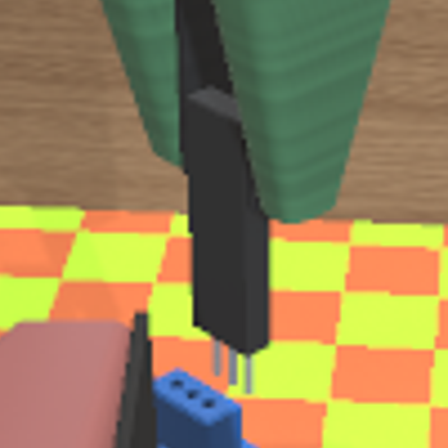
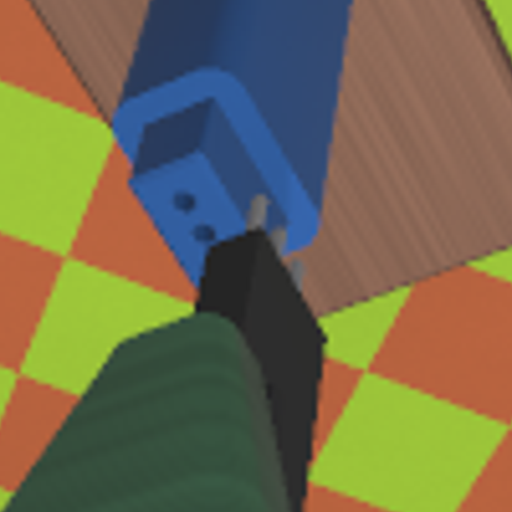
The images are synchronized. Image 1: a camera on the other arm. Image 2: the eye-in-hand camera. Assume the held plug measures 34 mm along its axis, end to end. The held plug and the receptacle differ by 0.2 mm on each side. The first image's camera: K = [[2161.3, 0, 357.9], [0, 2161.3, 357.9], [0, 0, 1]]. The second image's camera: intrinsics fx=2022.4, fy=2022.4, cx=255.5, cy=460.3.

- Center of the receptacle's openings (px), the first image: (192, 393)
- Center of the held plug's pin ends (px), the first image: (233, 382)
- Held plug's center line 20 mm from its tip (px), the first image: (229, 222)
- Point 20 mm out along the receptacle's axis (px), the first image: (186, 232)
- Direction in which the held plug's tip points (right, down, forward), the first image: [-0.01, 0.83, 0.56]
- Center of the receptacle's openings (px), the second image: (203, 235)
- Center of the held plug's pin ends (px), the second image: (278, 234)
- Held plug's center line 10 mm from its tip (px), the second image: (261, 331)
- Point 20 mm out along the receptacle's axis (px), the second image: (157, 441)
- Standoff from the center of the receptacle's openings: 0.2 mm
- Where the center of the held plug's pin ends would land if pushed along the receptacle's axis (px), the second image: (278, 232)
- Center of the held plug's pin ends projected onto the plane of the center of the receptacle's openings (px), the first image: (233, 384)

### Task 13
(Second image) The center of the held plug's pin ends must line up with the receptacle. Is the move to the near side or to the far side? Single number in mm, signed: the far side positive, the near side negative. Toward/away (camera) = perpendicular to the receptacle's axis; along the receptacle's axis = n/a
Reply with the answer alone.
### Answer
+1.3

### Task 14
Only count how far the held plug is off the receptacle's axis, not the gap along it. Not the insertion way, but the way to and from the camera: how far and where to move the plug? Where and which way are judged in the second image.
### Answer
1.3 mm farther from the camera

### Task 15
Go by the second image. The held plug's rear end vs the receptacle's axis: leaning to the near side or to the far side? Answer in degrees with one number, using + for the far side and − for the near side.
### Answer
0

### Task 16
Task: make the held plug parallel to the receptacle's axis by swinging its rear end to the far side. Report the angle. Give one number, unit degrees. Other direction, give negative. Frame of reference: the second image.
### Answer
0

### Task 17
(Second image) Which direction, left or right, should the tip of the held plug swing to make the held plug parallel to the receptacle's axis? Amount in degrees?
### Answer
0°

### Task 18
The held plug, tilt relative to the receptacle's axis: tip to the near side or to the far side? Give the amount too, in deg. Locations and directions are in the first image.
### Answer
0°
